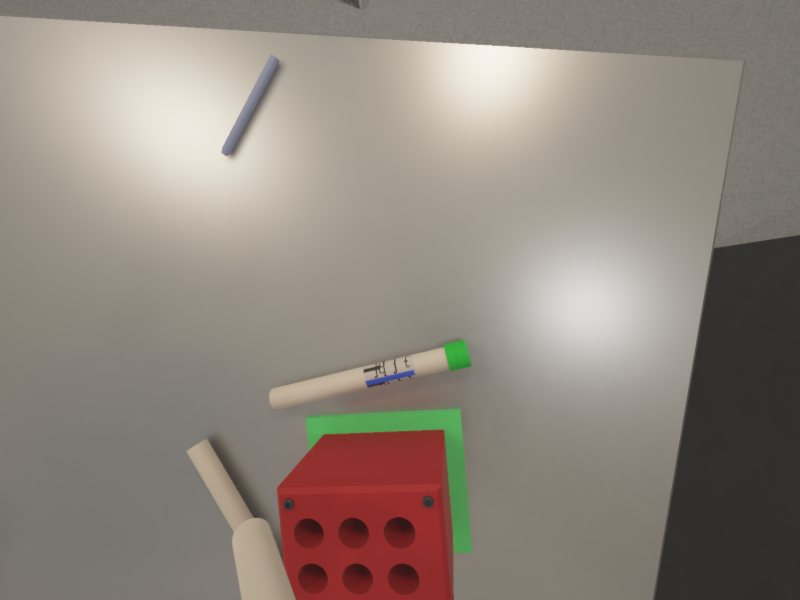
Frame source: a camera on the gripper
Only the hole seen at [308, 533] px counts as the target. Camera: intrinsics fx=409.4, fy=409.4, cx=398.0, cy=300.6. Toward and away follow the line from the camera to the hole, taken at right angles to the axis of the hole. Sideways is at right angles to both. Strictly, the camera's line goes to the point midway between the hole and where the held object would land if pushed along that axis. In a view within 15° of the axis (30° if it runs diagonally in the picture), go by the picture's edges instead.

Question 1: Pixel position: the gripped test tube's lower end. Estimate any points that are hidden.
[251, 535]
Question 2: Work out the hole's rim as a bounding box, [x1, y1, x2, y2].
[293, 518, 323, 548]
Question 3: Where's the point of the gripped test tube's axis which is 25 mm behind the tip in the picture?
[264, 585]
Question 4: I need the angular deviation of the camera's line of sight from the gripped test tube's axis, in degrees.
30 degrees
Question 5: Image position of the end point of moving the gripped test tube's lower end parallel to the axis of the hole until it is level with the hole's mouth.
[290, 486]
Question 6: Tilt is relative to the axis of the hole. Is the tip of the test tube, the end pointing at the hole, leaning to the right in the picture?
No
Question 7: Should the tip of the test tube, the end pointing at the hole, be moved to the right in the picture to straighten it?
Yes
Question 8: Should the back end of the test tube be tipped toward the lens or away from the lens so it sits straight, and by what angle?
Away from the lens, 21°
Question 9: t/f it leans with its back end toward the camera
true
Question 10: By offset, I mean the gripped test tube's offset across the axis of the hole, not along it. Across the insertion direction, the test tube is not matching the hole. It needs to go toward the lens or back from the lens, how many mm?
Back from the lens, 10.9 mm.
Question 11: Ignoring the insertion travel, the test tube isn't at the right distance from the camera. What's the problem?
It's too close to the camera.
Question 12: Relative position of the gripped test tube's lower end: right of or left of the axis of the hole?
Left
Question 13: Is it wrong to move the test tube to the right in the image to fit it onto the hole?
No
